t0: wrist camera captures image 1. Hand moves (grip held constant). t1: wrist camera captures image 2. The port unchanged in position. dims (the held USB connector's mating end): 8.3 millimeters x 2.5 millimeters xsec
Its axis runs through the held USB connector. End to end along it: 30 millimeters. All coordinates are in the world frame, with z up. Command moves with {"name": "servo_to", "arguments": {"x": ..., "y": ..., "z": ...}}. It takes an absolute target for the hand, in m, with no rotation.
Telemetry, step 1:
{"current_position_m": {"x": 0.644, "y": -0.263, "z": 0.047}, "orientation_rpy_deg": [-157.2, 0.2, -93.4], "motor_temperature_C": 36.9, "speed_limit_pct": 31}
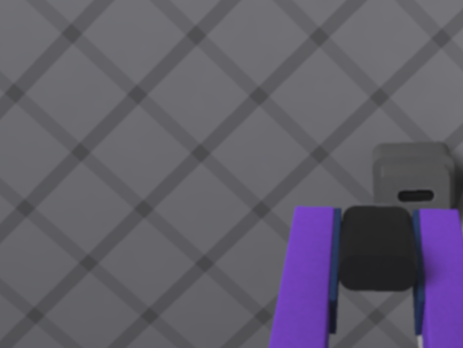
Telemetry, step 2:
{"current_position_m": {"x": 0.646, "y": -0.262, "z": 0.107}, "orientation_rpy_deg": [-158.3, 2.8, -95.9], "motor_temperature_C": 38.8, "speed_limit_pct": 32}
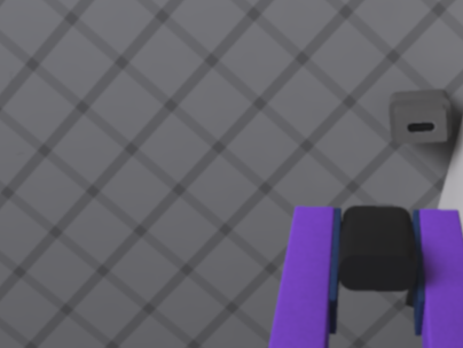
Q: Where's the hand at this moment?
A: {"x": 0.646, "y": -0.262, "z": 0.107}
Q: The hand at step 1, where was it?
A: {"x": 0.644, "y": -0.263, "z": 0.047}
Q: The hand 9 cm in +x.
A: {"name": "servo_to", "arguments": {"x": 0.736, "y": -0.262, "z": 0.107}}
